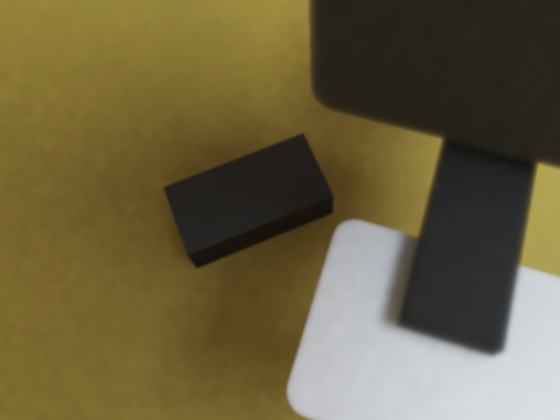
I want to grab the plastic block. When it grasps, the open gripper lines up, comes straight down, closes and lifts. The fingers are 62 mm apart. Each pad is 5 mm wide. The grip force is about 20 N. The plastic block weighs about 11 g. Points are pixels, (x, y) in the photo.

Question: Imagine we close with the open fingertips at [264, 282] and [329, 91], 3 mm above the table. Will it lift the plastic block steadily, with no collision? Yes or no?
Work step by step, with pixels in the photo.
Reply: Way in: clear.
The fingers overlap it by 10 mm from their tips.
They meet a corner or a slope.
That's too steep for friction to hold.
Answer: No
